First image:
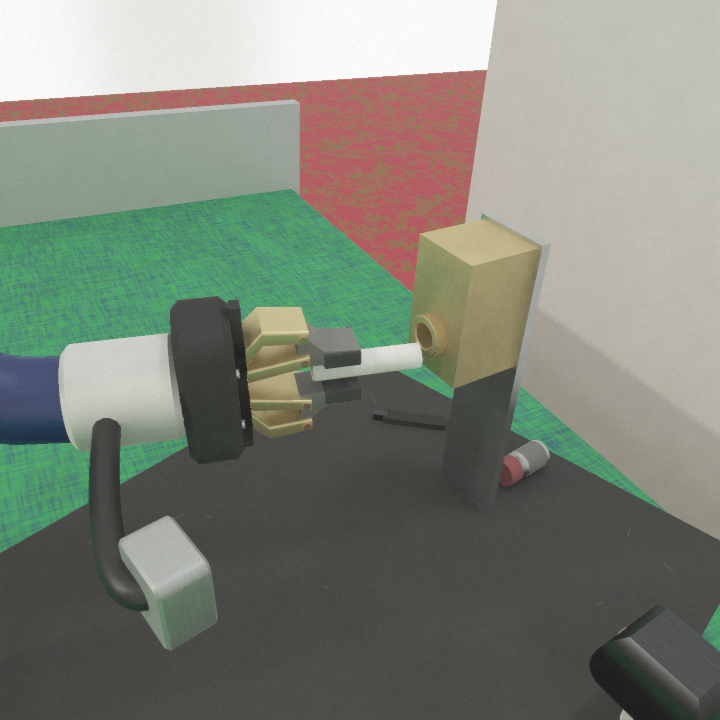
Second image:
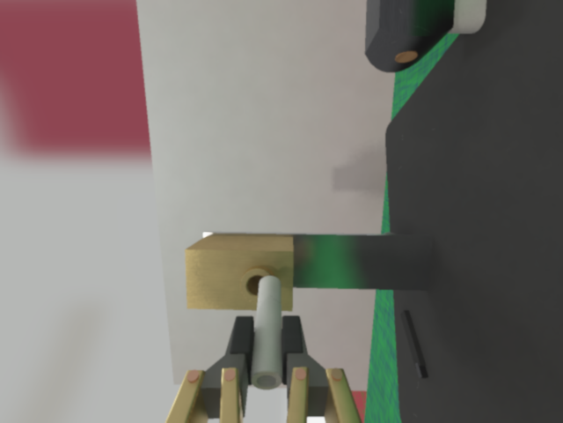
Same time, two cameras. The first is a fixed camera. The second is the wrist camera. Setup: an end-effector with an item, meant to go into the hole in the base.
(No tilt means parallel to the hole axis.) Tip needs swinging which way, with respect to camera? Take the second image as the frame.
Away from the camera.
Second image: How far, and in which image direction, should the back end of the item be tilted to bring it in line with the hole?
7° to the left
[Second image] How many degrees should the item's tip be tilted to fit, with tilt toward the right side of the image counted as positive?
7°
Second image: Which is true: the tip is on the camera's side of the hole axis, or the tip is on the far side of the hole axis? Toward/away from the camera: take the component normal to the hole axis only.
camera's side
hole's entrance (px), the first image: (423, 336)
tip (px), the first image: (418, 355)
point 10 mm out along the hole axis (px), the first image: (409, 340)
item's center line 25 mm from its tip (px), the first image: (376, 360)
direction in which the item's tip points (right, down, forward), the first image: [0.97, -0.12, 0.19]
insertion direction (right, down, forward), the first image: [0.84, -0.27, 0.48]
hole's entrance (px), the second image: (257, 286)
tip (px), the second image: (270, 284)
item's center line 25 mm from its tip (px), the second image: (268, 314)
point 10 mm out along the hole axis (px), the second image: (255, 292)
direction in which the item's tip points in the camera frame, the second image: [-0.02, -0.45, 0.89]
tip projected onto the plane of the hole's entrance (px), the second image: (270, 281)
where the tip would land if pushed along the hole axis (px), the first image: (425, 352)
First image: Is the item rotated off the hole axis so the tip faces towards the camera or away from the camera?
towards
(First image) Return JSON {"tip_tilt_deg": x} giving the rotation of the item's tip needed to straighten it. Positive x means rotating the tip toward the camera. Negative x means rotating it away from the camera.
{"tip_tilt_deg": -17}
